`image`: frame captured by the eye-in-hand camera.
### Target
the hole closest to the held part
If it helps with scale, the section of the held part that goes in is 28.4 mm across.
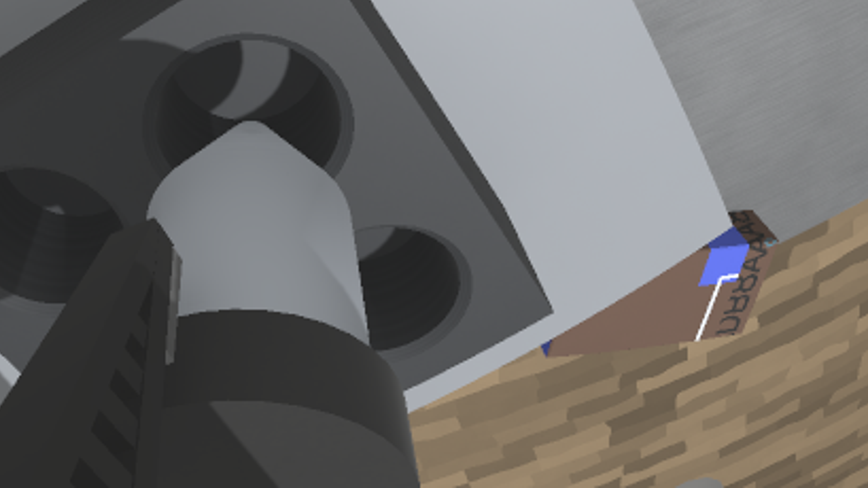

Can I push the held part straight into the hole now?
Yes. It's lined up and straight, so slide it straight in.
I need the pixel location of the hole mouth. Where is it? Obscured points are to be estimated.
x=248, y=130
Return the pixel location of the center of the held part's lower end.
x=250, y=139
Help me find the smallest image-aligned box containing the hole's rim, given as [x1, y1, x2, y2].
[153, 45, 341, 208]
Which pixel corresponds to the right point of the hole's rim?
x=342, y=127
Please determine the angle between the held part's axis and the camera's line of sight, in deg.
30.3°
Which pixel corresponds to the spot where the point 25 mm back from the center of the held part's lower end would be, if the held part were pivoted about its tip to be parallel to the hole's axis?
x=253, y=227
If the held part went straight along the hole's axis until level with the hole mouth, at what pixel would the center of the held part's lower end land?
x=250, y=134
